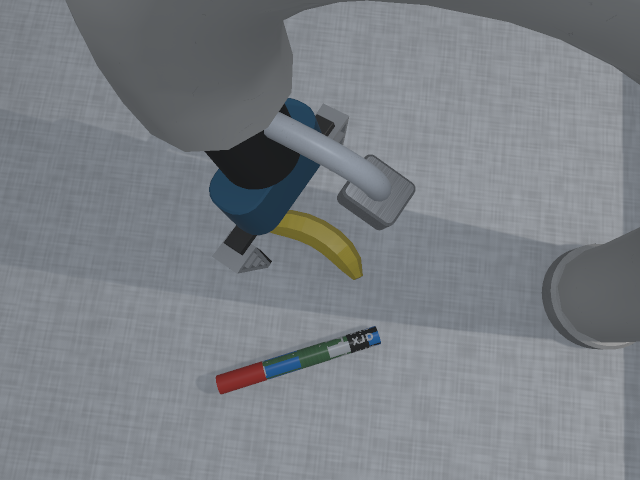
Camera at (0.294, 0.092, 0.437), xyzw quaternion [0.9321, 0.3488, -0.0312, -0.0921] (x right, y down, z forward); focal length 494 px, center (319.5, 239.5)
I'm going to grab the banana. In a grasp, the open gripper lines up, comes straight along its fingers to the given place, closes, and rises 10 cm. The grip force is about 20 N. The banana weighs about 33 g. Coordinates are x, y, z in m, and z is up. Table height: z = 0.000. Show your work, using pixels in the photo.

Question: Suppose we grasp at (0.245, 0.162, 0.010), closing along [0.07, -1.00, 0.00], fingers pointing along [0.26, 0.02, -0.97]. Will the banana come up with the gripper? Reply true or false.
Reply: Open fingertips: (295, 278) and (355, 200)
Their height above the table: 0.010 m
Way in: clear.
The fingers overlap it by 0.014 m from their tips.
Width at the pads: 0.026 m
Once gripped, the pads press on it head-on.
Weight: about 33 g
Center of mass: (315, 237)
The pads can hold that.
Answer: true
